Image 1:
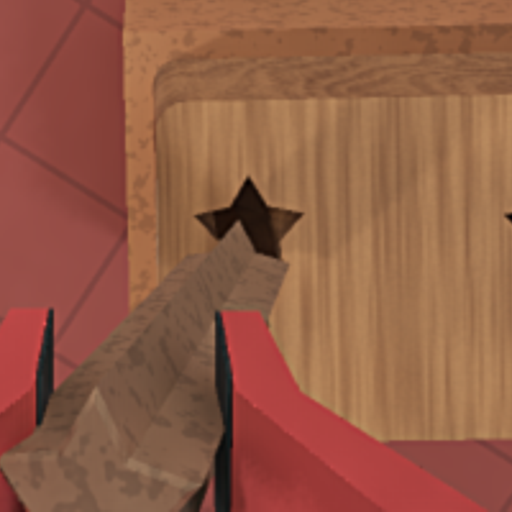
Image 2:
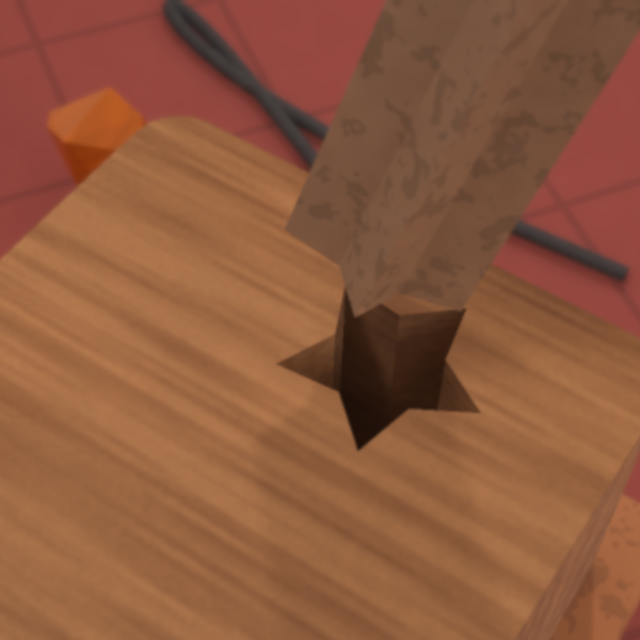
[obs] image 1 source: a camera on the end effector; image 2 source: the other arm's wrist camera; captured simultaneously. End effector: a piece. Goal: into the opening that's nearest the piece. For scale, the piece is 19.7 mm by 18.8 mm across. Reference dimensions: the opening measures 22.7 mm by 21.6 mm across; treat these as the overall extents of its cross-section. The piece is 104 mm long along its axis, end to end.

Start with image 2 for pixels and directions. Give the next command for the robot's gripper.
Swing the piece's rear end 17° to the left and 6° toward the viewer, pivoting on its tip. Shift the piece 1.8 mm to the right and 4.9 mm toward the viewer. Then slide it straight in.
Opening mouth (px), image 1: (249, 232)
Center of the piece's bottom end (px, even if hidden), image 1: (238, 276)
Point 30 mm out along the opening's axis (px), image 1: (269, 299)
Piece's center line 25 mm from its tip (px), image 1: (219, 306)
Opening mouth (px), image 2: (385, 361)
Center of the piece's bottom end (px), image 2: (378, 254)
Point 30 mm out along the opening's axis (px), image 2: (405, 167)
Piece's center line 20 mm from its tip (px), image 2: (455, 111)
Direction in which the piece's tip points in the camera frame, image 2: [-0.31, 0.60, 0.73]
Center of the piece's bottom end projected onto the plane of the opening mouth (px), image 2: (372, 323)
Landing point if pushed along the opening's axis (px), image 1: (232, 251)
